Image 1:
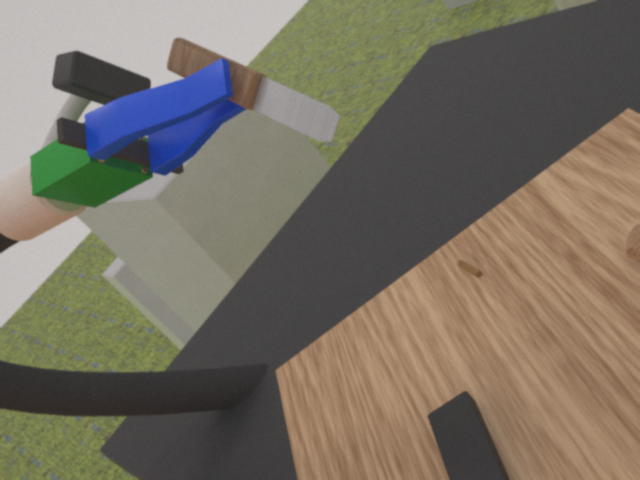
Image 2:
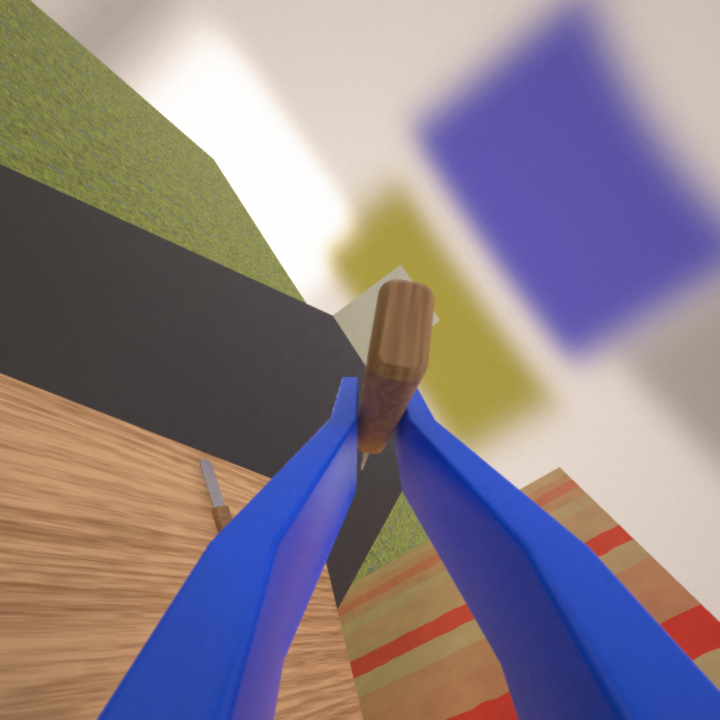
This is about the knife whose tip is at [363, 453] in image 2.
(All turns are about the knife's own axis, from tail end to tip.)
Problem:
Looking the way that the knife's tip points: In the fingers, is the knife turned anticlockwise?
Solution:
no
